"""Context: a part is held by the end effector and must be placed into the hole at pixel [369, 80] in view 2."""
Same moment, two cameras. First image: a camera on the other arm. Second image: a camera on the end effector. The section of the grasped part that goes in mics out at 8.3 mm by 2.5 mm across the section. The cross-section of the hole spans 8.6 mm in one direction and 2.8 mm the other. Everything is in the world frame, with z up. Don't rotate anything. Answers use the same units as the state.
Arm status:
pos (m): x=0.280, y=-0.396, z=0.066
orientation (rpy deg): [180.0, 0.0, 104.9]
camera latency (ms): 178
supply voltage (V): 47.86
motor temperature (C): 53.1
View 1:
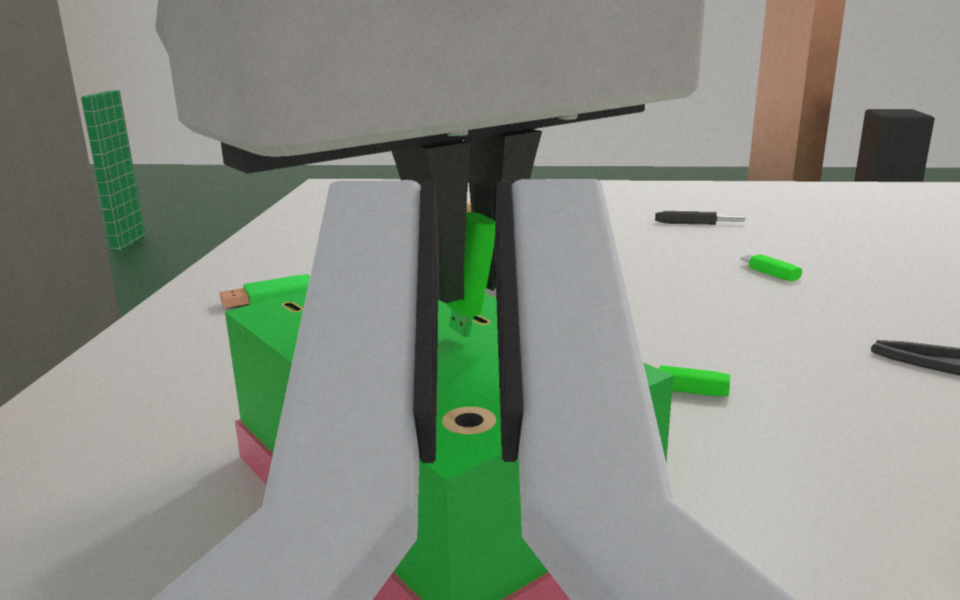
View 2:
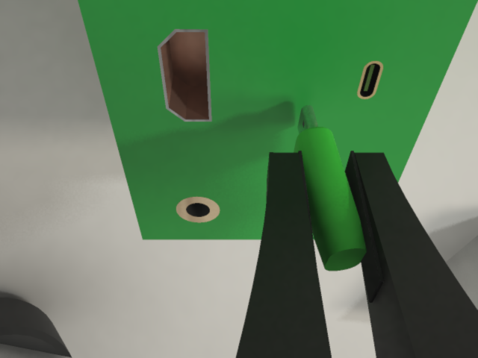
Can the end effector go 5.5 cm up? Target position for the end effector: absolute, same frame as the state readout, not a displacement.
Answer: x=0.280, y=-0.396, z=0.121
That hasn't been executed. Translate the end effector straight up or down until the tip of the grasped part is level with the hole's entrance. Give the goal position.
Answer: x=0.280, y=-0.396, z=0.064
